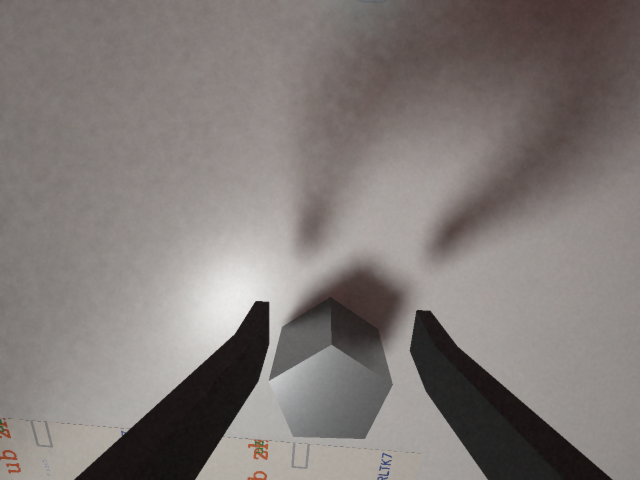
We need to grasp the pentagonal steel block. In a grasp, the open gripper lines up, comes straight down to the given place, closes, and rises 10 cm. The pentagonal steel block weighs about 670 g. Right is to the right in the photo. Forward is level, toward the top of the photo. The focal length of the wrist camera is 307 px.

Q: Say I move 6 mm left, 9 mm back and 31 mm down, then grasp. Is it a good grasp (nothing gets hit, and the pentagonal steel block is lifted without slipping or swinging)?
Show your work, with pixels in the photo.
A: Open fingertips: (270, 304) and (384, 311)
Their height above the table: 10 mm
Way in: clear.
The fingers overlap it by 32 mm from their tips.
They meet a corner or a slope.
That's too steep for friction to hold.
Answer: No

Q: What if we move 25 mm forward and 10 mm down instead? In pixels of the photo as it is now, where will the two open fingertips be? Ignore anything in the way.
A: (270, 259) and (412, 267)
